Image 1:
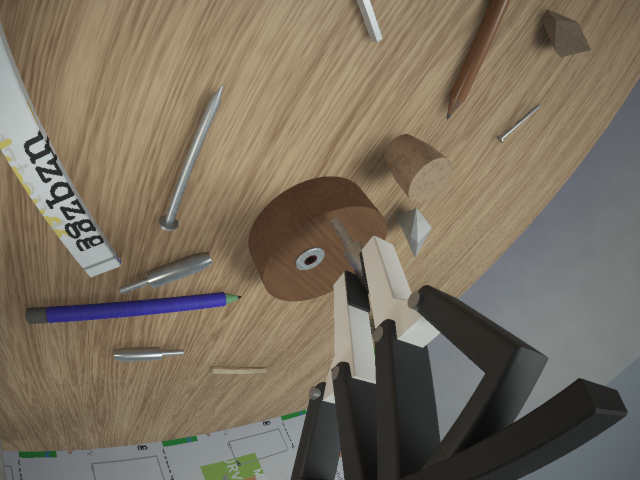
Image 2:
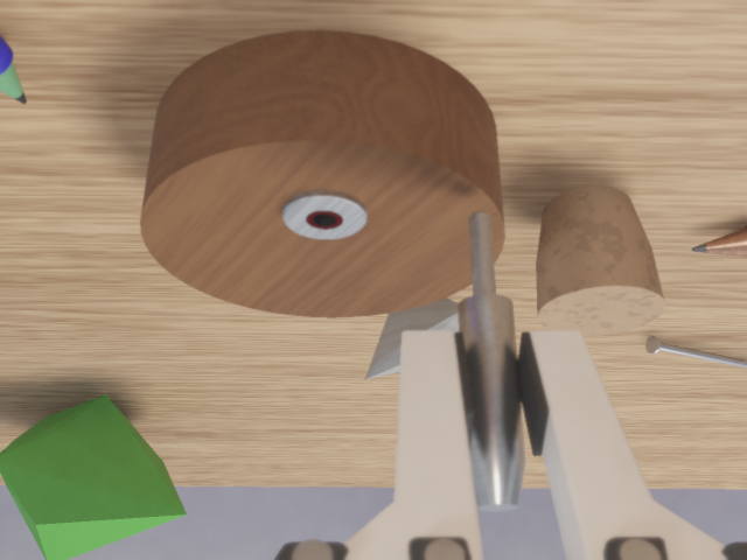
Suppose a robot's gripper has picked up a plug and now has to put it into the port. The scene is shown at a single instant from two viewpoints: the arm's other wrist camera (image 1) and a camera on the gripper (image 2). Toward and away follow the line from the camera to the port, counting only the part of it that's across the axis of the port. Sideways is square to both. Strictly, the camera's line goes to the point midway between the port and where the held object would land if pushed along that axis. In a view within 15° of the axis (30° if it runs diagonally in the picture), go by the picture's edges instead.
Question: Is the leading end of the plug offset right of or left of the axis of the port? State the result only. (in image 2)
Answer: right
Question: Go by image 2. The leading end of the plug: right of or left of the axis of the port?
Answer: right
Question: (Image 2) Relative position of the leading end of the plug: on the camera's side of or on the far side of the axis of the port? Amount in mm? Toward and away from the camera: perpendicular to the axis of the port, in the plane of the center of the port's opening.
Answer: camera's side, 5.0 mm
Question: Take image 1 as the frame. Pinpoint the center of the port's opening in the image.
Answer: [310, 260]
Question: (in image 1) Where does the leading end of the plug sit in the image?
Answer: [333, 220]
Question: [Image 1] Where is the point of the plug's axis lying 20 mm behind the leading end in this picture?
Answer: [355, 252]
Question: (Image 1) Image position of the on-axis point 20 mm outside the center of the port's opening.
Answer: [328, 291]
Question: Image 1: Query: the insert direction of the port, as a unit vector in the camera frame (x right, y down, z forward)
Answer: [-0.42, -0.70, 0.58]
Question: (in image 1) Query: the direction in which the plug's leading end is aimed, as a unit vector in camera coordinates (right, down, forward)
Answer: [-0.42, -0.70, 0.58]
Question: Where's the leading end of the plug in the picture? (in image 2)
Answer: [479, 214]
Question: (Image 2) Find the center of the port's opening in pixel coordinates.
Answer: [324, 220]
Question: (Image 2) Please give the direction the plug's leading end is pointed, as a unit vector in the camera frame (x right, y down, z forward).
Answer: [0.00, -0.90, 0.44]
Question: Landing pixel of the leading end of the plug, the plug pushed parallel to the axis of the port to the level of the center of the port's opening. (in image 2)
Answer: [478, 203]
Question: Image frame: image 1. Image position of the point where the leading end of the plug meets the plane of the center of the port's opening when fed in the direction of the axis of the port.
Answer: [331, 216]
